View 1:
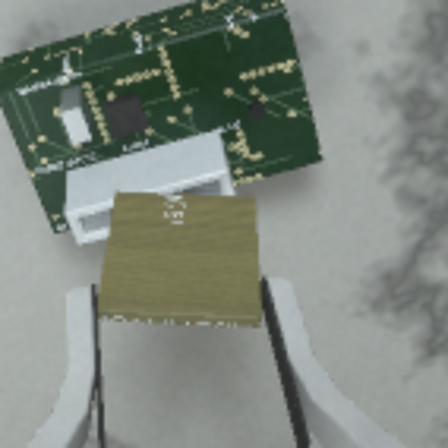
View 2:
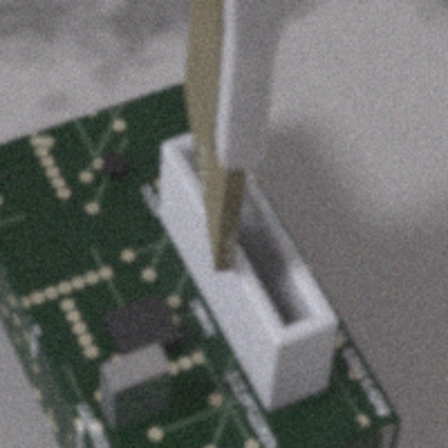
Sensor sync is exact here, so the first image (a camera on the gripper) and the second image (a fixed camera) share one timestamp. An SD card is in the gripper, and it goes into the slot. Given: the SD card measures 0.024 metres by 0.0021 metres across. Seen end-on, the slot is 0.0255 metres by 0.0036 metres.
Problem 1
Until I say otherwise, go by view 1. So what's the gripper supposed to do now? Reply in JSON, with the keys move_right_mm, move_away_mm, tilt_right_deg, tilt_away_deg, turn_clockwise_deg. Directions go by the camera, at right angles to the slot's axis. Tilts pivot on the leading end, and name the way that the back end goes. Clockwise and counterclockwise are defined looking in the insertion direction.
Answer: {"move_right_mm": -6.1, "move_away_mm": 3.1, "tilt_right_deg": 6, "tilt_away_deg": 1, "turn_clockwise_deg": -17}

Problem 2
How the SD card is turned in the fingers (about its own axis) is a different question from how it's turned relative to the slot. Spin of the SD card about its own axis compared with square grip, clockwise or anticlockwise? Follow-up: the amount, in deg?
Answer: 0°

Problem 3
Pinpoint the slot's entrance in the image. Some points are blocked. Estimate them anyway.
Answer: [150, 209]

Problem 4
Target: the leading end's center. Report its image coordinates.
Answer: [185, 198]

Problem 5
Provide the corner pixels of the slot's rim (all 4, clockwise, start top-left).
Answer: [78, 219], [218, 182], [223, 198], [84, 235]

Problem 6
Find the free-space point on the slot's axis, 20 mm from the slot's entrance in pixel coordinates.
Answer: [156, 281]

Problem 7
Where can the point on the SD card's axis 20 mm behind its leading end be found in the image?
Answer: [181, 269]

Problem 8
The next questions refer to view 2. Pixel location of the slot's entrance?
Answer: [248, 228]

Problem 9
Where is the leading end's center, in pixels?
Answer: [208, 176]

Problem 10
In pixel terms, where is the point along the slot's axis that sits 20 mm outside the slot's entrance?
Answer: [260, 116]

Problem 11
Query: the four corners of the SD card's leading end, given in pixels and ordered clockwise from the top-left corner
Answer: [184, 87], [202, 85], [233, 271], [214, 273]

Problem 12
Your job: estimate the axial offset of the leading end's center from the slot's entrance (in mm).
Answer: 2.4 mm

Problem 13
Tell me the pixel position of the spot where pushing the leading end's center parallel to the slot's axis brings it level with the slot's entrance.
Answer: [207, 189]

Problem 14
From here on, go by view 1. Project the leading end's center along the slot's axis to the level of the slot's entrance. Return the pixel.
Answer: [184, 191]

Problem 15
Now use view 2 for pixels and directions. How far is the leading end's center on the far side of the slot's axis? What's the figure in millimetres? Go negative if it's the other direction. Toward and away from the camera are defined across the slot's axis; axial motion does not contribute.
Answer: 4.7
